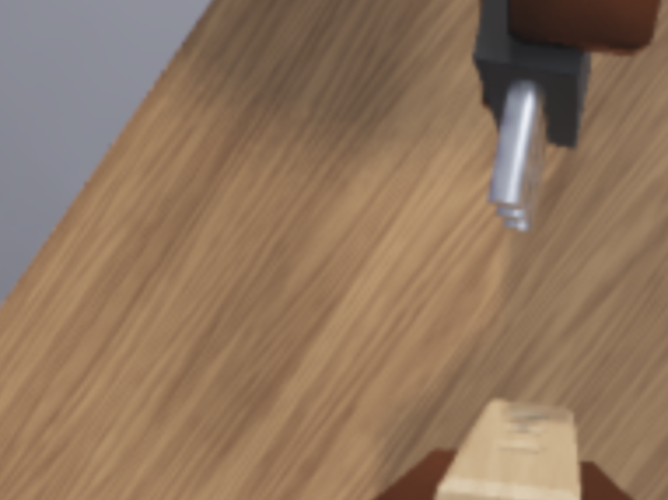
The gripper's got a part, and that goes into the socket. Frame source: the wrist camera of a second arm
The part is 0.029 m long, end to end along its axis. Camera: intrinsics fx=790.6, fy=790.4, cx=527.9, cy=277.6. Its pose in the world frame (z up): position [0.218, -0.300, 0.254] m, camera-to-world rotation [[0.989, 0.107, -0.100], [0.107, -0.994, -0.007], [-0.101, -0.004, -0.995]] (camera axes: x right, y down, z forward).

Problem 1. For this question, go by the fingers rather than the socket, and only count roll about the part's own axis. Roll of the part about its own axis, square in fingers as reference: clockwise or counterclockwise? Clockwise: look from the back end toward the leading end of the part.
Clockwise

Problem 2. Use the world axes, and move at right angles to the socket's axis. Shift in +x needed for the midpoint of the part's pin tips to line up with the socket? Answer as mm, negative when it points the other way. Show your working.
Move right ≈ 4.9 mm, along [0.99, 0.00, -0.11]
Move away from the camera ≈ 2.7 mm, along [-0.11, 0.00, -0.99]
x: 4.9 × 0.99 + 2.7 × -0.11 = 4.6 mm
=> 4.6

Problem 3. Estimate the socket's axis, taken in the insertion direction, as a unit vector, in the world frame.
[0.00, -1.00, 0.00]

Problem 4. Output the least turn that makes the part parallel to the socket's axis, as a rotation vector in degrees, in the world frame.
[4, 0, 4]

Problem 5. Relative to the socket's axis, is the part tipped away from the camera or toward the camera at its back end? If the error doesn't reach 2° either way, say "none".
Away

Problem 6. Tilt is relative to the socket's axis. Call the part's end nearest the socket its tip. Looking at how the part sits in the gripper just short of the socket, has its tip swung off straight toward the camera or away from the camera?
Its tip has swung 3° toward the camera.

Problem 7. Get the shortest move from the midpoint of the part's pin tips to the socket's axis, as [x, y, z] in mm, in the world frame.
[4.6, 0.0, -3.2]

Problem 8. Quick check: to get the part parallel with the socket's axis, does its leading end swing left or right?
Right

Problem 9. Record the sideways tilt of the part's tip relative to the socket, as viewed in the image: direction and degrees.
Left, 5°

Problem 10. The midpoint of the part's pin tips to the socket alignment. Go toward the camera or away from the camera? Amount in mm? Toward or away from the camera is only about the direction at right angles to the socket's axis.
Unclear from this view: probably between 3.0 mm toward and 9.0 mm away. I'd look again from closer, or from another side.

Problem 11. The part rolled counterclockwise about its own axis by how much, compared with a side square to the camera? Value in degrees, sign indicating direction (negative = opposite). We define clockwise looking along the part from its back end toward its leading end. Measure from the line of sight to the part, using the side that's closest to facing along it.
-6
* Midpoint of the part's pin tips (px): (511, 218)
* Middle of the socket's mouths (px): (523, 428)
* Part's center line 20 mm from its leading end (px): (537, 81)
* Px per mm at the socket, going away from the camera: 1.3
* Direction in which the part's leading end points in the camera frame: [-0.19, 0.98, -0.06]
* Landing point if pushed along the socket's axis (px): (489, 429)
